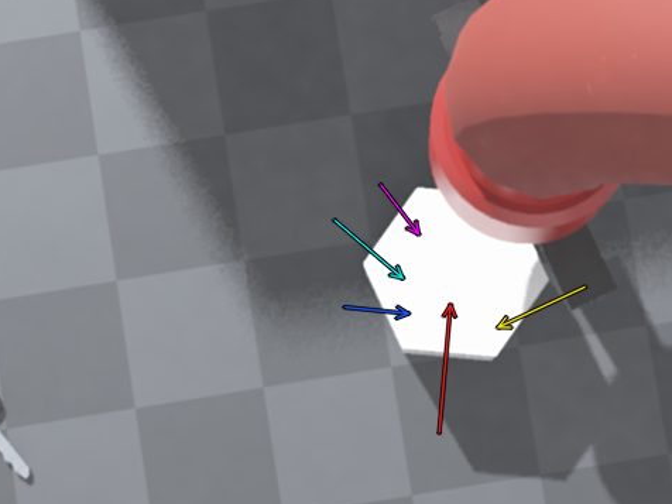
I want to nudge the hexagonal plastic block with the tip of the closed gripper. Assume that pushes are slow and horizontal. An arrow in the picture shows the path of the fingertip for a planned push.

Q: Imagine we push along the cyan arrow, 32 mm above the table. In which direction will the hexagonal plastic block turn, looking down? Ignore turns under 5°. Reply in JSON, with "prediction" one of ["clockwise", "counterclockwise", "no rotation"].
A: {"prediction": "counterclockwise"}
